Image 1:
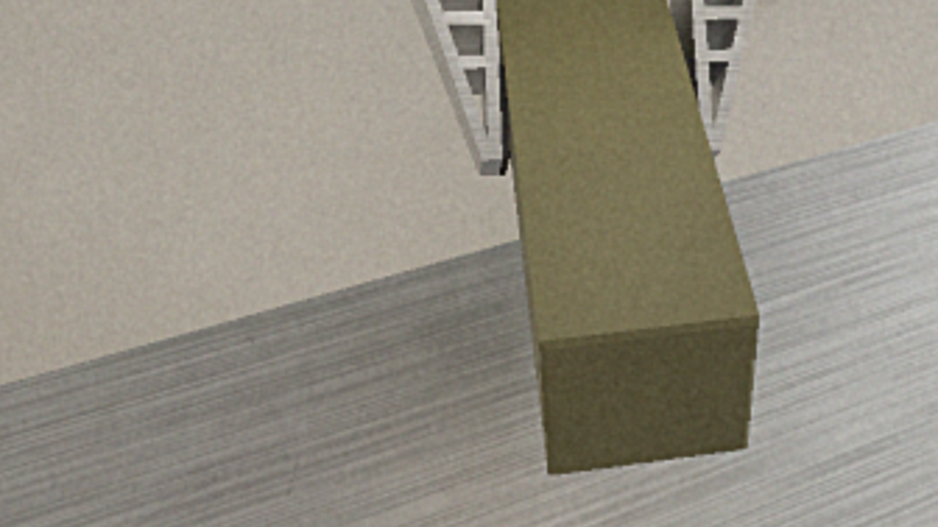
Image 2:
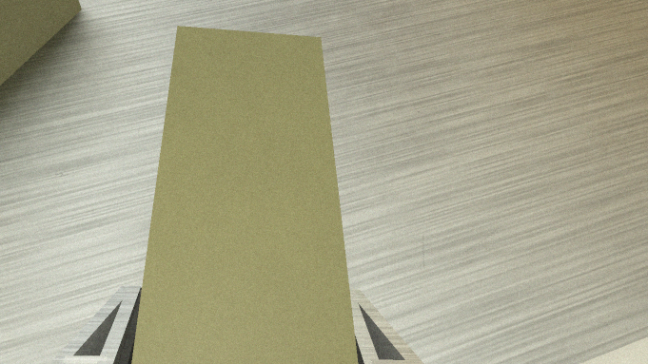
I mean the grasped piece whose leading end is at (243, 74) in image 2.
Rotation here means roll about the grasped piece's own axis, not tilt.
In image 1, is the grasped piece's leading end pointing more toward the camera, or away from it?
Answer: Toward

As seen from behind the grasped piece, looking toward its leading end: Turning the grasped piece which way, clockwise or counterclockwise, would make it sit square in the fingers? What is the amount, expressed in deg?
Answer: 5 deg counterclockwise

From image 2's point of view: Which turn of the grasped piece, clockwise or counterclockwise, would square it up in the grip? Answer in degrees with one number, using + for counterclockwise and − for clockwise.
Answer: +5
